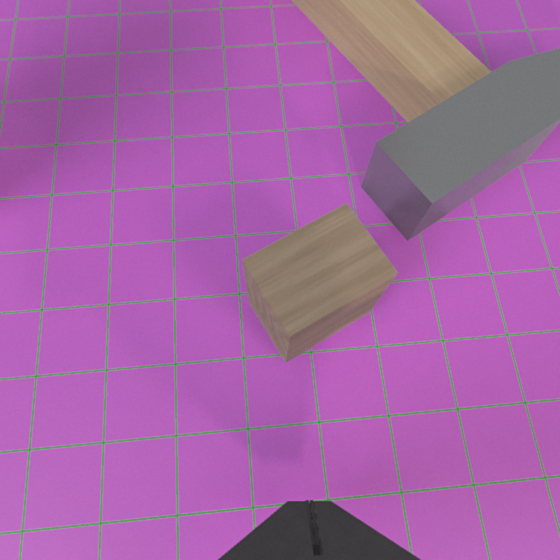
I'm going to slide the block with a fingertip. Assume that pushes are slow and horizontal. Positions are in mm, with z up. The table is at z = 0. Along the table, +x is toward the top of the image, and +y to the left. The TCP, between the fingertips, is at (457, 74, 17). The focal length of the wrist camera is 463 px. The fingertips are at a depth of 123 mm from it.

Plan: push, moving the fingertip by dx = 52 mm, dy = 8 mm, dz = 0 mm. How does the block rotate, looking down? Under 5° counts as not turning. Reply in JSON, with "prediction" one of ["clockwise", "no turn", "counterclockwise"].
{"prediction": "clockwise"}
